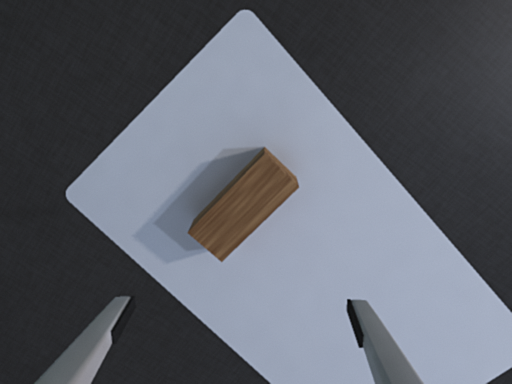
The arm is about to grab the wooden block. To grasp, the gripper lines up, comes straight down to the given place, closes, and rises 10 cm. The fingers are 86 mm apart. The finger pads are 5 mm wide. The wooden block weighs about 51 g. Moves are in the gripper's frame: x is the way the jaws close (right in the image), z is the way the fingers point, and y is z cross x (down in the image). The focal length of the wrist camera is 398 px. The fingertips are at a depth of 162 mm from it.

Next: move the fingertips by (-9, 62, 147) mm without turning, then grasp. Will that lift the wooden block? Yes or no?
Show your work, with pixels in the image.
Open fingertips: (188, 267) and (294, 268)
Their height above the table: 17 mm
Way in: clear.
Between the pads: nothing. They close 9 mm to the side of it.
Answer: No
